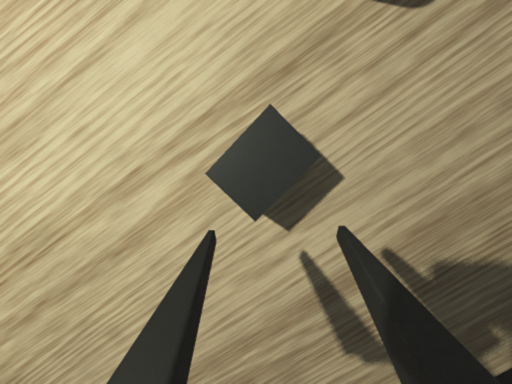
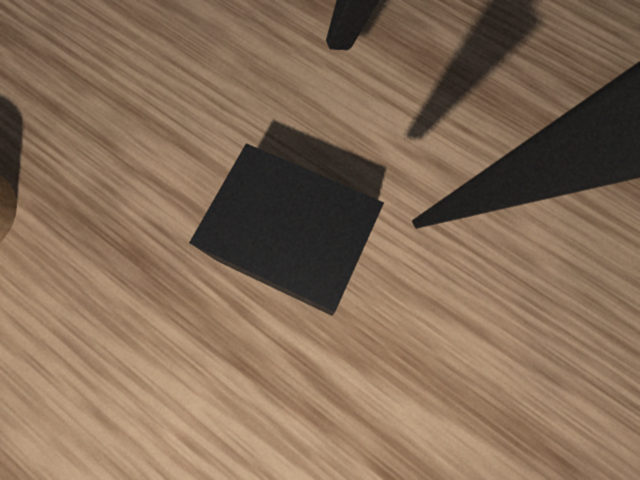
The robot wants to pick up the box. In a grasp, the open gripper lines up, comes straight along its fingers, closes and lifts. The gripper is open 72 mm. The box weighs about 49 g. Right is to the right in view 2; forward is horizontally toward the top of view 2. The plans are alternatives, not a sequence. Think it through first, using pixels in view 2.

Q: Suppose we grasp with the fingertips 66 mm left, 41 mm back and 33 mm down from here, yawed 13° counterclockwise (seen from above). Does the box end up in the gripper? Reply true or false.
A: Open fingertips: [169, 194] and [256, 332]
Their height above the table: 60 mm
Way in: clear.
Between the pads: nothing. They close 13 mm short of it.
Answer: false

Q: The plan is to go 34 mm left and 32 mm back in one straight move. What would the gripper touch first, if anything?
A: Path of the gripper's tip: [377, 128] to [277, 214]
Height above the table: 93 mm to 93 mm
Nothing is in the way.
Answer: Nothing

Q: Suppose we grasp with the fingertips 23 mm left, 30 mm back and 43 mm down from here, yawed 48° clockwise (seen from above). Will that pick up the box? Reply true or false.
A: Open fingertips: [276, 313] and [348, 174]
Their height above the table: 51 mm
Way in: clear.
Between the pads: nothing. They close 3 mm short of it.
Answer: false

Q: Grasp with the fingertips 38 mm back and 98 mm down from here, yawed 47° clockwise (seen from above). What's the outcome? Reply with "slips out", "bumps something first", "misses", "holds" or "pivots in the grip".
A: Open fingertips: [329, 331] and [378, 223]
Their height above the table: -4 mm
Way in: a finger hits the table at [338, 340].
Answer: bumps something first

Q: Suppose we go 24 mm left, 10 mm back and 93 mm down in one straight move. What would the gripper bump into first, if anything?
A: Path of the gripper's tip: [377, 128] to [314, 227]
Height above the table: 93 mm to 0 mm
After 54 mm, a finger hits the box at [356, 265].
Answer: The box
